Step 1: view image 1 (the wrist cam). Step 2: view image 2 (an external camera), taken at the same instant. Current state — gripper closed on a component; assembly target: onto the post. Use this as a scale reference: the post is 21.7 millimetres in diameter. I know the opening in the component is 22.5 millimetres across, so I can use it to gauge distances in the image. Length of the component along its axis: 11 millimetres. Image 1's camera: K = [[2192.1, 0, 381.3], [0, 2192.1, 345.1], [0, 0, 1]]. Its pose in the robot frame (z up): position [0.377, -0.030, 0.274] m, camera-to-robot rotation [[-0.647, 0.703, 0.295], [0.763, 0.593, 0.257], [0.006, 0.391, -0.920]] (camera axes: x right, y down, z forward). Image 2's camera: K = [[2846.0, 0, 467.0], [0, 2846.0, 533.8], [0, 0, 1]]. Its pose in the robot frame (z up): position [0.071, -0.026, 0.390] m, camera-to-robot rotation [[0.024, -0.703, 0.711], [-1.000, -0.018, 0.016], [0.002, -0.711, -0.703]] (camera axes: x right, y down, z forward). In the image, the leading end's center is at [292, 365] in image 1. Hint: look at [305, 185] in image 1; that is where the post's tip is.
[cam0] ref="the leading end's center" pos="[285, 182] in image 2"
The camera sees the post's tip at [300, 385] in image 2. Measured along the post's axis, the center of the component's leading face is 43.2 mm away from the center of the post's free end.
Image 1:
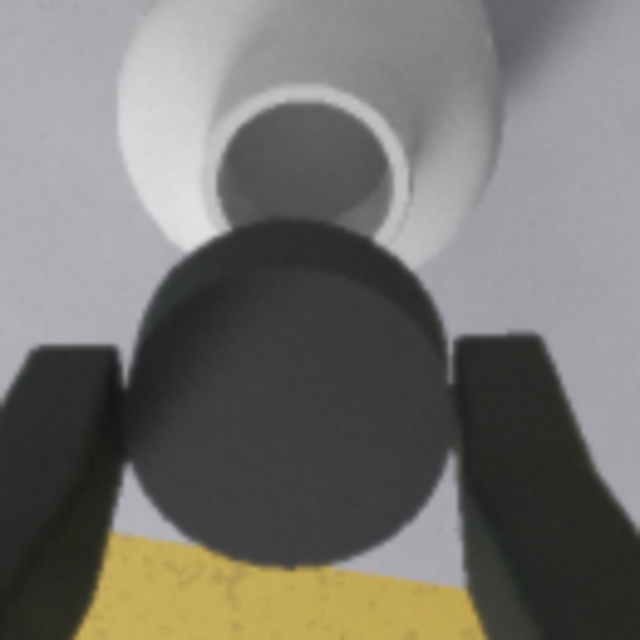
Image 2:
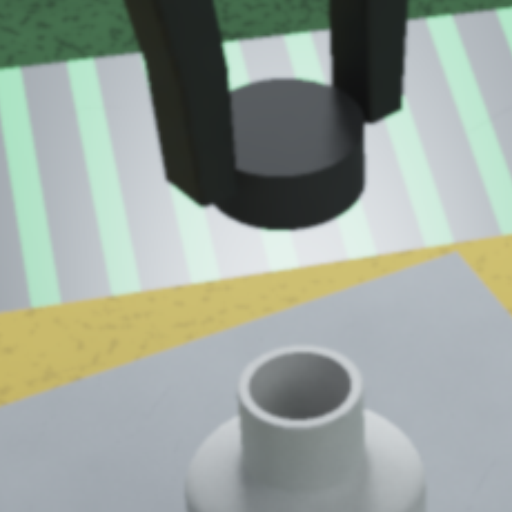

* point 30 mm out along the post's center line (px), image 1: [296, 295]
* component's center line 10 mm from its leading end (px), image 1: [288, 416]
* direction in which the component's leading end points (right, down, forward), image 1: [-0.01, -0.39, 0.92]
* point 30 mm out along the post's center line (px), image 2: [293, 249]
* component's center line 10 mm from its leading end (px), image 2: [283, 132]
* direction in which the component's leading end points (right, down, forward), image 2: [0.00, 0.71, 0.70]
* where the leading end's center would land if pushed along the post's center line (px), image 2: [296, 382]
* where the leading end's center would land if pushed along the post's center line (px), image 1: [305, 194]
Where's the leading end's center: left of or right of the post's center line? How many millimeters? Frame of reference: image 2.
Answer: 1 mm left
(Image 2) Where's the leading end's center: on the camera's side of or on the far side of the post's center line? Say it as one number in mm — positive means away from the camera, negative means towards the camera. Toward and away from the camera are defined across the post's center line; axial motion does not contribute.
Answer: 1
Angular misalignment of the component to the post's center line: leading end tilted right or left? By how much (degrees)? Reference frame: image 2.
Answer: 0°
